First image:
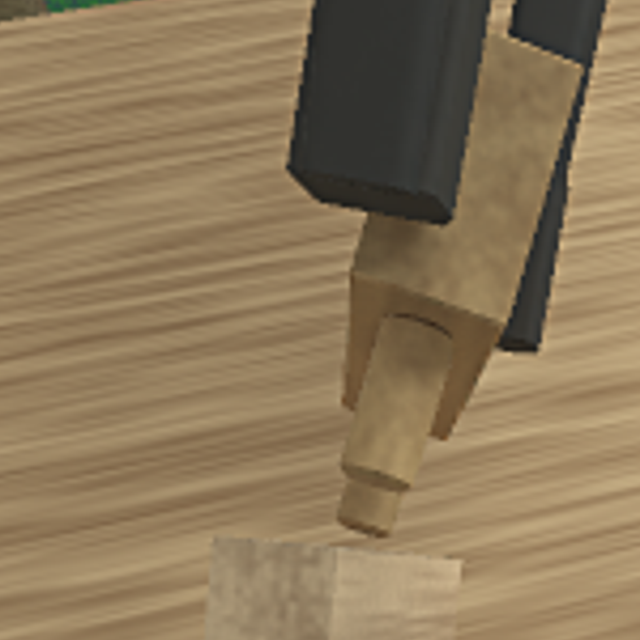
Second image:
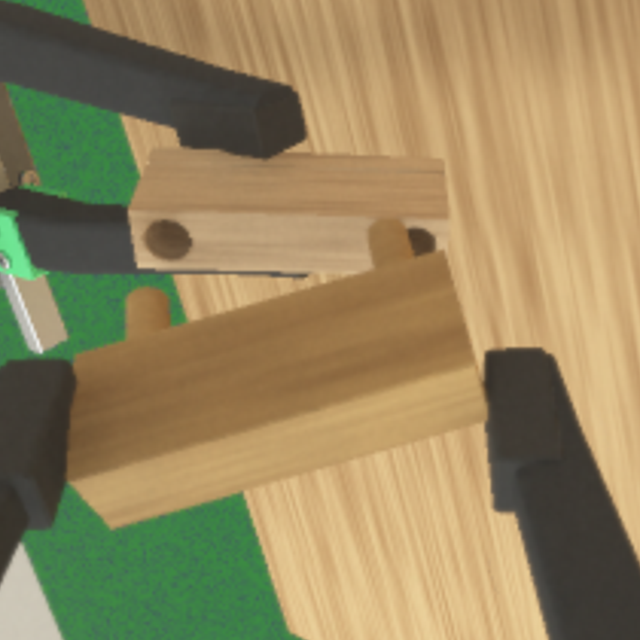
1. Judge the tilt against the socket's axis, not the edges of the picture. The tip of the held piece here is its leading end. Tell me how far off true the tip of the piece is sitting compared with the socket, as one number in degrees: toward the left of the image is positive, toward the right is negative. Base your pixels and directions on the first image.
11°
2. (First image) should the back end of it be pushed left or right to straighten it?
left
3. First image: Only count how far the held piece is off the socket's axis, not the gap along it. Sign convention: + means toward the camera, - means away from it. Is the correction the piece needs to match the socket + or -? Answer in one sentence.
The correction is -.
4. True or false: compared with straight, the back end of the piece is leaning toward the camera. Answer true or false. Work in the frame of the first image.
false
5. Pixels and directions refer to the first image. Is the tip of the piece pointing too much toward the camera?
Yes
